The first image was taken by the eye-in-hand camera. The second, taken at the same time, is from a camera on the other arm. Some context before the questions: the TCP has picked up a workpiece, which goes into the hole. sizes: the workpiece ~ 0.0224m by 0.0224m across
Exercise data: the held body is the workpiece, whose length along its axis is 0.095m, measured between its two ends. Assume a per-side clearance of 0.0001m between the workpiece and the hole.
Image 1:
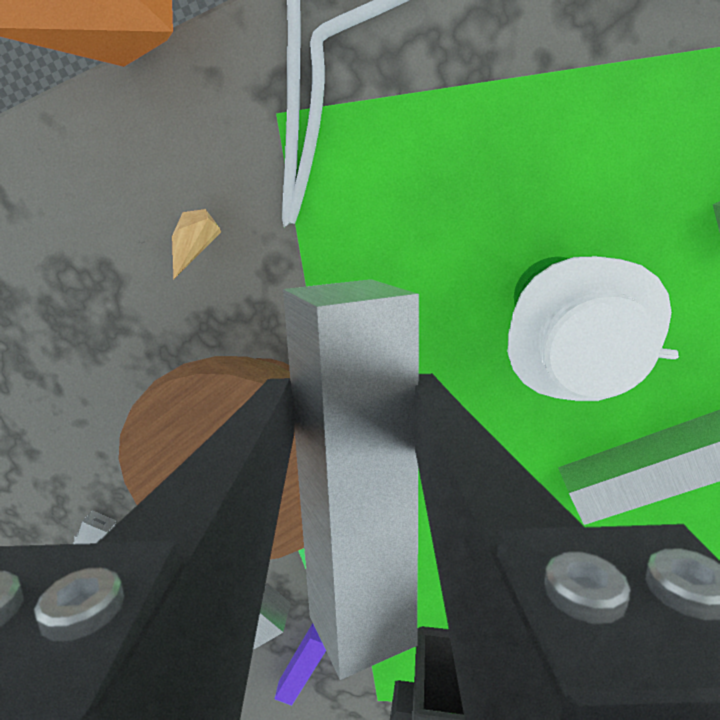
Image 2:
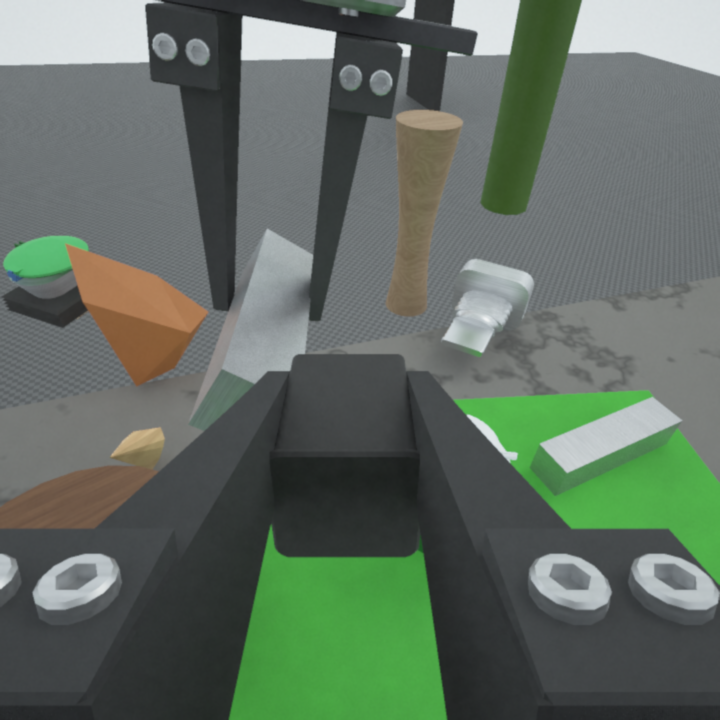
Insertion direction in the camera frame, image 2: [0.00, 0.54, -0.84]
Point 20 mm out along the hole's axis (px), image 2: [350, 356]
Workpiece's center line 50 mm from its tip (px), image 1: [355, 471]
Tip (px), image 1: [361, 630]
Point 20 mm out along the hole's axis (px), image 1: [473, 607]
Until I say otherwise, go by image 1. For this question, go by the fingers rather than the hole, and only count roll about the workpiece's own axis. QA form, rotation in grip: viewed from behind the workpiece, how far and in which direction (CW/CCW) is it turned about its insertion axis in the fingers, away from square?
25° CCW
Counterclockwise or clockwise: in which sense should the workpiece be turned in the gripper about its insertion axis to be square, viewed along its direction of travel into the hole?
Clockwise
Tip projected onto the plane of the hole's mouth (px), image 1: [361, 636]
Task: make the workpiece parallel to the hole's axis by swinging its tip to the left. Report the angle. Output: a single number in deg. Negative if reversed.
2
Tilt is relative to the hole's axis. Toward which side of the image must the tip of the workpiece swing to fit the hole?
Left
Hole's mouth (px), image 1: [468, 671]
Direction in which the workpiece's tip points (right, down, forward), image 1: [0.03, 0.95, 0.31]
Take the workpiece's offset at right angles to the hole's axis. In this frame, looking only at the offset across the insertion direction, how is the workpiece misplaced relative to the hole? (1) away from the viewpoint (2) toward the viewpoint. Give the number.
1
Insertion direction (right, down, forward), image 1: [0.00, 0.96, 0.27]
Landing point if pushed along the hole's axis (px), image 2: [241, 419]
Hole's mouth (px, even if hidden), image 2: [349, 398]
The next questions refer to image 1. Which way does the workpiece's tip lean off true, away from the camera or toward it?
Away
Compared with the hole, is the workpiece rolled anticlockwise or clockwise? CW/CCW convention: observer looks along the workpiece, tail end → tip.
Anticlockwise
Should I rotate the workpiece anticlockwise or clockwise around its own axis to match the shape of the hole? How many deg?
Clockwise, 33°
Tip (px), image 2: [243, 414]
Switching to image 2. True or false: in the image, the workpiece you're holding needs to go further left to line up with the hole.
False
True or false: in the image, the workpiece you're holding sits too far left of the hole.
True
